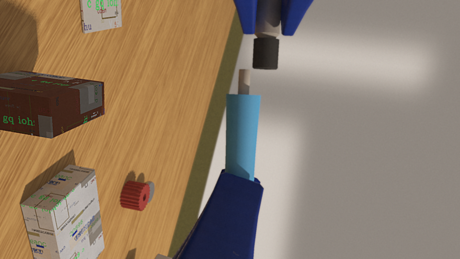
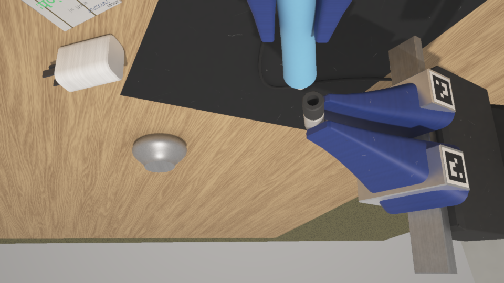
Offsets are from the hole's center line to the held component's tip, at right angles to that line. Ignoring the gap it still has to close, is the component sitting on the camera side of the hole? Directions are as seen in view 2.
No
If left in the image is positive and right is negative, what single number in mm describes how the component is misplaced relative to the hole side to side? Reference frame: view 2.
+4.1 mm
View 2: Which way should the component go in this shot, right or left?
It should go right.
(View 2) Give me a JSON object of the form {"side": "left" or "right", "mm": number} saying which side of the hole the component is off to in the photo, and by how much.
{"side": "left", "mm": 4.1}
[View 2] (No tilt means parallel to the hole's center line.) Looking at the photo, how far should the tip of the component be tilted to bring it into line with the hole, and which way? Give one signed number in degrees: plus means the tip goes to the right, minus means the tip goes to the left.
2°
